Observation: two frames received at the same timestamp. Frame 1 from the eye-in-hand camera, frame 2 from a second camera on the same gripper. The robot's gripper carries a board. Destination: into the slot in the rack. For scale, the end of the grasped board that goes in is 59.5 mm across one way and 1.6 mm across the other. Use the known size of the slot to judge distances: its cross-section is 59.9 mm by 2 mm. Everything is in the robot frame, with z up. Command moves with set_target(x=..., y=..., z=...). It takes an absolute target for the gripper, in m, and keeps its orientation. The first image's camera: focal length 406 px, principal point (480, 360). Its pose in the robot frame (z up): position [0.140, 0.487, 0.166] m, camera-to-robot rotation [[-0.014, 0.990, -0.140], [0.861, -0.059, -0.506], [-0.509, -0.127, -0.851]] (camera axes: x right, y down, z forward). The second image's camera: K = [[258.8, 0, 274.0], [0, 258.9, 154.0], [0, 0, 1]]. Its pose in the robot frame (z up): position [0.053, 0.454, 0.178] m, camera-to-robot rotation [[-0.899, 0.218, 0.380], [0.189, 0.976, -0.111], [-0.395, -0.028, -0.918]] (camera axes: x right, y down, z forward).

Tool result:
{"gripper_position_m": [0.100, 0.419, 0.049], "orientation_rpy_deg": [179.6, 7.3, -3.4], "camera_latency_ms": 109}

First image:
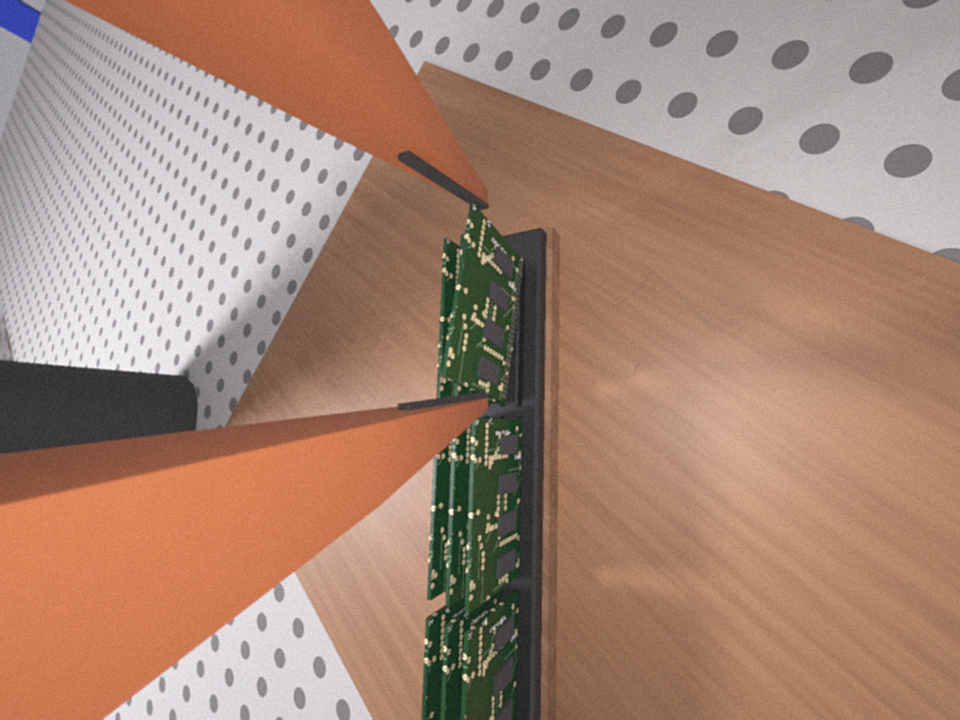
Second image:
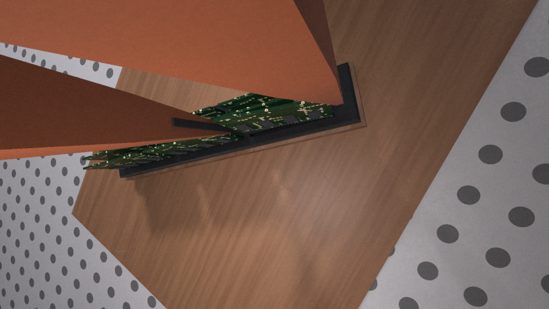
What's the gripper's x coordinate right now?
0.100
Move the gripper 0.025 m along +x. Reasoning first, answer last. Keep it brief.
Now at [0.100, 0.419, 0.049]
Move by [0.025, 0.000, 0.000]
x: 0.100 + 0.025 = 0.125
y: 0.419 + 0.000 = 0.419
z: 0.049 + 0.000 = 0.049
Answer: set_target(x=0.125, y=0.419, z=0.049)
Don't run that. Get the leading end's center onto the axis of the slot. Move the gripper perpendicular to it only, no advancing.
set_target(x=0.100, y=0.419, z=0.049)
